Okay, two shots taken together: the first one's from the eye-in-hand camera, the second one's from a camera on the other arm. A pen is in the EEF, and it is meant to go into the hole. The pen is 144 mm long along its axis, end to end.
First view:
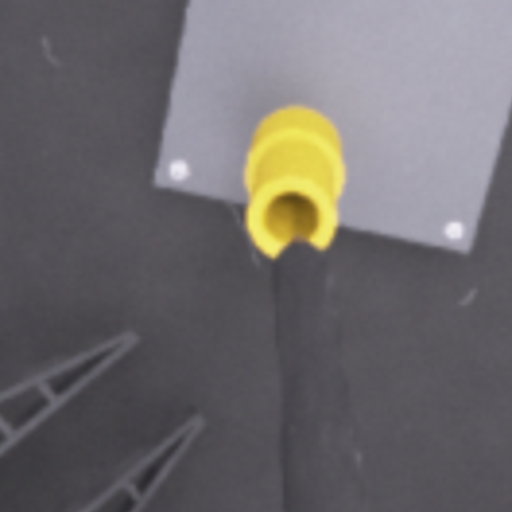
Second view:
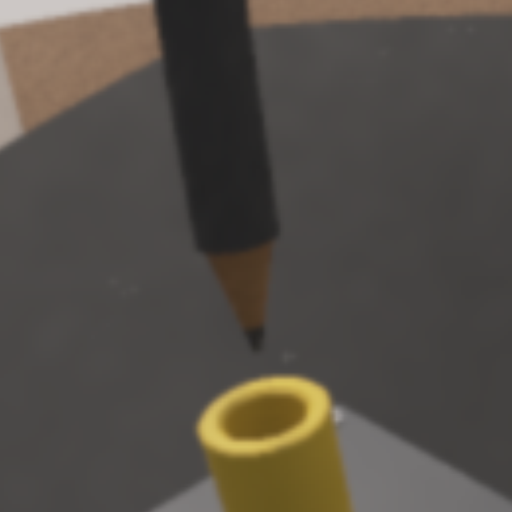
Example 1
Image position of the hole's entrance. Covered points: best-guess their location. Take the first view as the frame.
[291, 220]

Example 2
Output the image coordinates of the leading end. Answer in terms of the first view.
[297, 236]

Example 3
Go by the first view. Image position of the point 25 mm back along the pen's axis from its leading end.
[302, 286]

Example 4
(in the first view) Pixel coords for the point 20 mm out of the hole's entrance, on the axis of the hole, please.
[289, 256]

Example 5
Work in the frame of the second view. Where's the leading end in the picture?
[257, 349]

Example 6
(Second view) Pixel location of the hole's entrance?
[263, 412]

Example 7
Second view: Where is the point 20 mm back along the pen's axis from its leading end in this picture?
[231, 204]

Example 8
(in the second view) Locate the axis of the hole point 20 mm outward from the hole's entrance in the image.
[231, 278]

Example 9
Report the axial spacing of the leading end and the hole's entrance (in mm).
9.0

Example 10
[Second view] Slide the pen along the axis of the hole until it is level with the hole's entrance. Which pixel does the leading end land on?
[271, 407]

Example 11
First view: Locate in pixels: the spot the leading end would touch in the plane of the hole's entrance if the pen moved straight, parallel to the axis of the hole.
[298, 220]

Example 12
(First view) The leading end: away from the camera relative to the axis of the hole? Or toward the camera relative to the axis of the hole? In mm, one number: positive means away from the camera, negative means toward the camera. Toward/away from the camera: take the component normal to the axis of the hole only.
0.0

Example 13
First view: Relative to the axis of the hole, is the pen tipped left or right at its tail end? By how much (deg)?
3 degrees right

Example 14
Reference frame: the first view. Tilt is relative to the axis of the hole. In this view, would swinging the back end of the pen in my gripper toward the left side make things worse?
No

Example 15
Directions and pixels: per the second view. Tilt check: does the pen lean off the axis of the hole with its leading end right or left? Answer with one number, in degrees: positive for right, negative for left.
-2

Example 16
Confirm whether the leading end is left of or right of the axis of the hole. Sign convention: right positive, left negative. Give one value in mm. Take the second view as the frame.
+1.1
